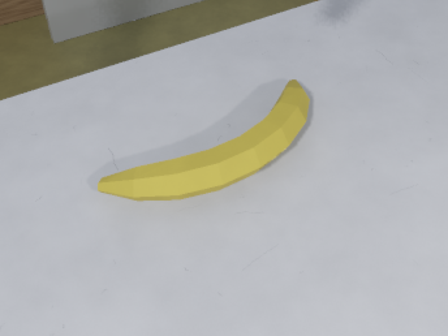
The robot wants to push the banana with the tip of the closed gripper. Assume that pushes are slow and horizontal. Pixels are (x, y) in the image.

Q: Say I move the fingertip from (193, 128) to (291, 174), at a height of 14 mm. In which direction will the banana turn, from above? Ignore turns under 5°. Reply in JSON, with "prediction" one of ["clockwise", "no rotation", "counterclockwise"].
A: {"prediction": "counterclockwise"}
